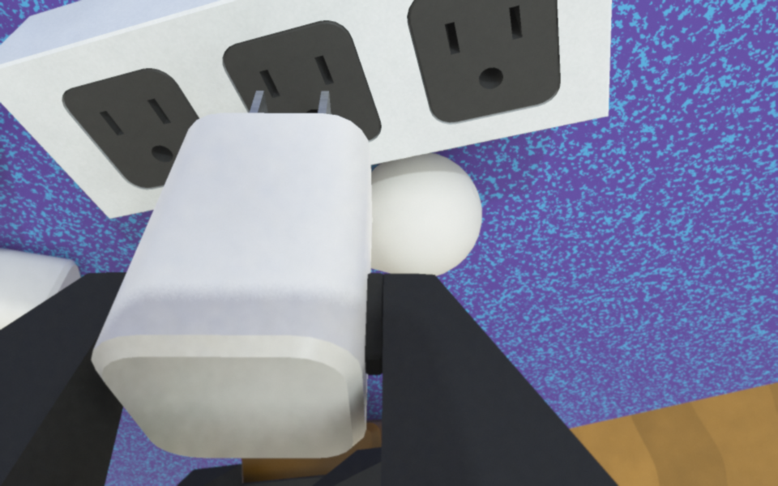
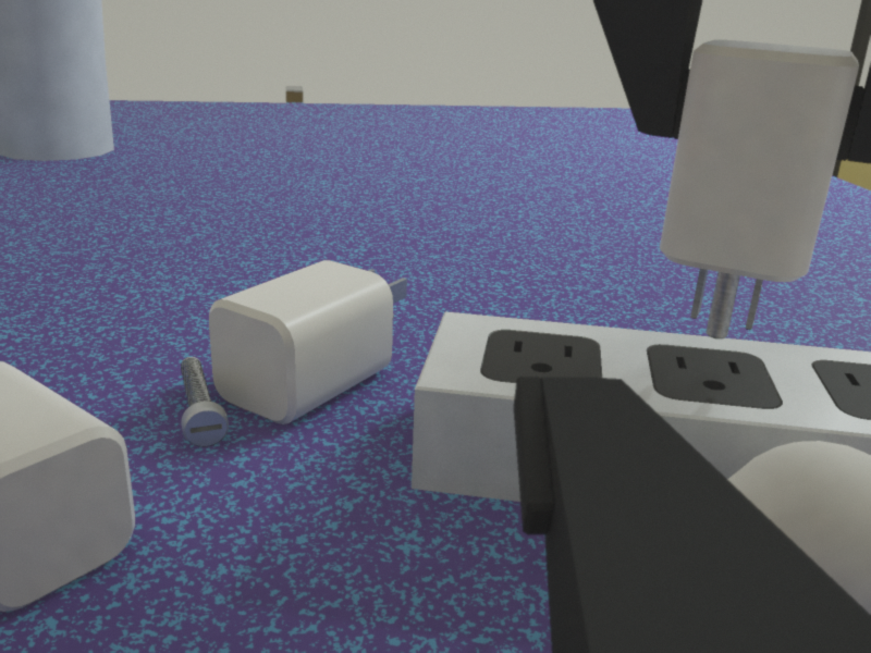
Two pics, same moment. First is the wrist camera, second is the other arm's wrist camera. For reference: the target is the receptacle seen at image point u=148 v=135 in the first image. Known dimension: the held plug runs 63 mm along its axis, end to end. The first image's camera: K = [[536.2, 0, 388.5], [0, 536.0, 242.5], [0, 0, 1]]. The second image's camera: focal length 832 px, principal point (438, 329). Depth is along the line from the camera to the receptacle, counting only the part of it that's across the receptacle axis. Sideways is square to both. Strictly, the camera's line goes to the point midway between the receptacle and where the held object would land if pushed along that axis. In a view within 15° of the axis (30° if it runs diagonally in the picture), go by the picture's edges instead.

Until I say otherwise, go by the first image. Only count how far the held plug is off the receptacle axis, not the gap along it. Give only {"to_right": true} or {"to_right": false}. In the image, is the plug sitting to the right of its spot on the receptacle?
{"to_right": true}
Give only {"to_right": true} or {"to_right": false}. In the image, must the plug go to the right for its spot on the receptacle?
{"to_right": false}
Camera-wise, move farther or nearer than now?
Farther
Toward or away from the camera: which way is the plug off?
Toward the camera
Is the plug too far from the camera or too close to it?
Too close to the camera, by 29.1 mm.
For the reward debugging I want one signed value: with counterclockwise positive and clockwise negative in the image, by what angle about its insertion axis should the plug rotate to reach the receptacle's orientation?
16°
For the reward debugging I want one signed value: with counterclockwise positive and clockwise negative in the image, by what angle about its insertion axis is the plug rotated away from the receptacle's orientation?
-16°
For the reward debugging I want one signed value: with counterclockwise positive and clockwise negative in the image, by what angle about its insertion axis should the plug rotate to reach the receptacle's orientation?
16°
